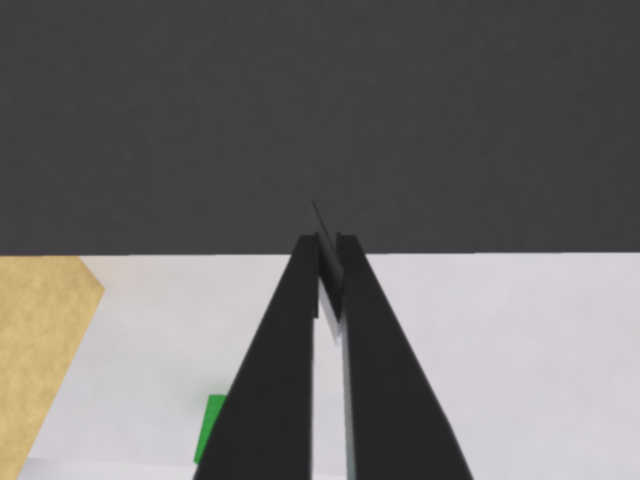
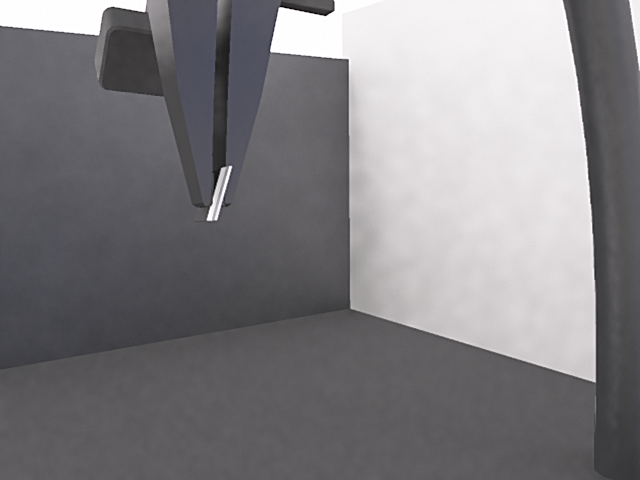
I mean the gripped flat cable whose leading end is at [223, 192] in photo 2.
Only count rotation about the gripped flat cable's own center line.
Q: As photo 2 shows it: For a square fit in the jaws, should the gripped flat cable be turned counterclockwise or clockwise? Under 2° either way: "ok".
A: Counterclockwise

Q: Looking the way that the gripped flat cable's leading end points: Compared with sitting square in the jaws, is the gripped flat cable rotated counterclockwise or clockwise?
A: Counterclockwise
